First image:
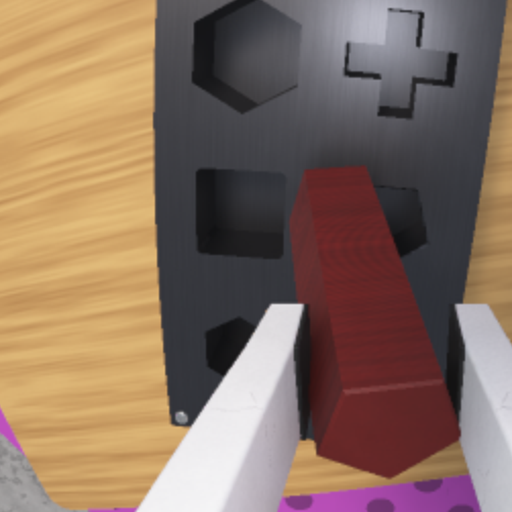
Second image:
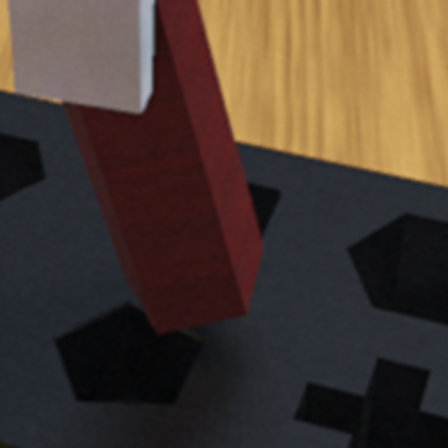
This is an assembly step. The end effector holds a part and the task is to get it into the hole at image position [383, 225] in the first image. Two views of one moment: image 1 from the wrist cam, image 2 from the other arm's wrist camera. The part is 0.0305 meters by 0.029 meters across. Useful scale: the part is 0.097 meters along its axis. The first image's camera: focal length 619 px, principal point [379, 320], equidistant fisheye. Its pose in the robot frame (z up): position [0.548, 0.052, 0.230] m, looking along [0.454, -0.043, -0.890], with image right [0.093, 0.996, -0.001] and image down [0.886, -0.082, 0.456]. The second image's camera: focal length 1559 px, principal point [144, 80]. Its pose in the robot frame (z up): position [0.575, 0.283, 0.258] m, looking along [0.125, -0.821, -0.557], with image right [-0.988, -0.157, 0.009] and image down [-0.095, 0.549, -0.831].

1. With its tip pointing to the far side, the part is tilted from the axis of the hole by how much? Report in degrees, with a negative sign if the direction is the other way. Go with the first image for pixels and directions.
-11

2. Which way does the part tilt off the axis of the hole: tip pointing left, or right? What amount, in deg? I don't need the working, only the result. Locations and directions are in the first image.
left, 11°

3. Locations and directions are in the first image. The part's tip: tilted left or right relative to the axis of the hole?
left

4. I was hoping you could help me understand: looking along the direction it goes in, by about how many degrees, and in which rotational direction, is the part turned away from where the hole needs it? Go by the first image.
5° counterclockwise

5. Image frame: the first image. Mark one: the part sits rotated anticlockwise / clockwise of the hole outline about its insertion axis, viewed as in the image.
anticlockwise

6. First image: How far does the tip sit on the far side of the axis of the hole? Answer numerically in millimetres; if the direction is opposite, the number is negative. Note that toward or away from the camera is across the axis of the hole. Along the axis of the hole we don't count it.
-9.2
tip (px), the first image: [335, 203]
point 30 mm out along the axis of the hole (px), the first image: [384, 257]
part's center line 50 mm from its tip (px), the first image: [358, 294]
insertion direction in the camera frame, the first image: [0.00, -0.46, 0.89]
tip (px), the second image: [196, 280]
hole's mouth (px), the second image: [127, 355]
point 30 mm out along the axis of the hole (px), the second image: [128, 243]
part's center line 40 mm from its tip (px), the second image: [154, 145]
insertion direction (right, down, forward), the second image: [-0.01, 0.83, 0.56]
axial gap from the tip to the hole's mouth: 9.9 mm
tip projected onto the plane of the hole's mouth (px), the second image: [195, 315]
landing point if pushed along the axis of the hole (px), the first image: [337, 195]

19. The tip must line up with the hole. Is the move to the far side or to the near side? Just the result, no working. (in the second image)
near side

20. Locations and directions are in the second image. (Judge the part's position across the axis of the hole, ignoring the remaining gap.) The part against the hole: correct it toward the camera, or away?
toward the camera
